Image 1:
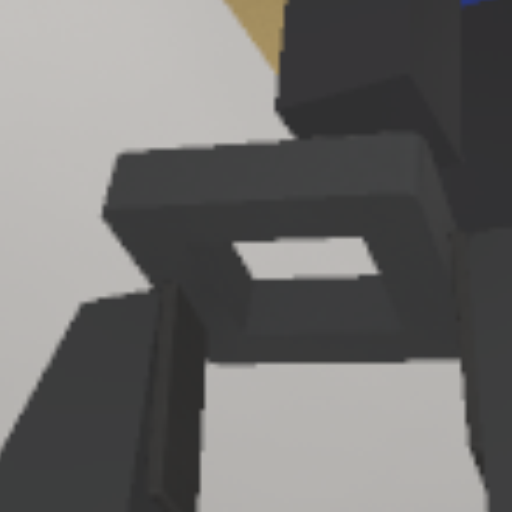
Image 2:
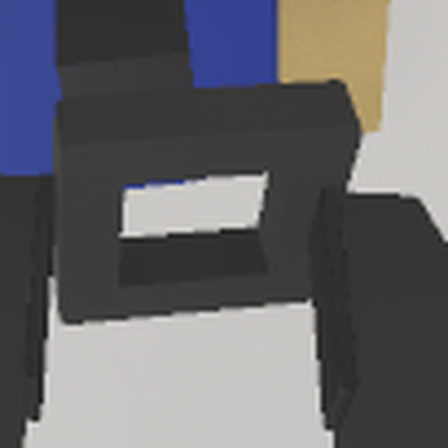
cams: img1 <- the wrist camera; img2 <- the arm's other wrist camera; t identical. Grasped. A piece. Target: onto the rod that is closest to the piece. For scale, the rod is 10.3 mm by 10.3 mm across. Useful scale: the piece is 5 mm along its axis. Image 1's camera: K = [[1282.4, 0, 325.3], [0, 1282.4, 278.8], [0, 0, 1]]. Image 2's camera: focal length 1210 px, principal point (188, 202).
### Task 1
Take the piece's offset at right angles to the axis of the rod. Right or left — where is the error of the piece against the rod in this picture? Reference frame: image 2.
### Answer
Right

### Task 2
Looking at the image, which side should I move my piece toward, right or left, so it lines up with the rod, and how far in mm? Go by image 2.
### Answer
Left, 4 mm

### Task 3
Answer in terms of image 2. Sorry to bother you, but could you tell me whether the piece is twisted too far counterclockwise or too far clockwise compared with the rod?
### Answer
Clockwise

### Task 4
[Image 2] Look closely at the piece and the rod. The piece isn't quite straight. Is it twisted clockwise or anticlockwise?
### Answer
clockwise

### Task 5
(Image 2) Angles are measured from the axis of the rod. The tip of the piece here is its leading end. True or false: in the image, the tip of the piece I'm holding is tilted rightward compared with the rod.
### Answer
False

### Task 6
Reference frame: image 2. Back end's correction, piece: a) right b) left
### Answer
b

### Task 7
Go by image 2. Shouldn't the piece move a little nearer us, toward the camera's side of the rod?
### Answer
Yes
